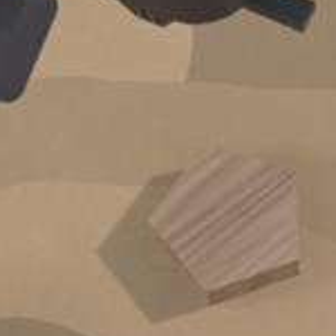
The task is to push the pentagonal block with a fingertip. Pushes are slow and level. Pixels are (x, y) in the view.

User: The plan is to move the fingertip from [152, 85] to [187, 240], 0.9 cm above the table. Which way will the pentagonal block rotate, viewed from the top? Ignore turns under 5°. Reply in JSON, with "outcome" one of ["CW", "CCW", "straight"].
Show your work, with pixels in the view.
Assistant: In the view, it goes mostly down.
The center of mass is at [231, 224].
The push's line passes left of the center of mass.
Pushing down, left of the center of mass, turns it counterclockwise.
Answer: {"outcome": "CCW"}
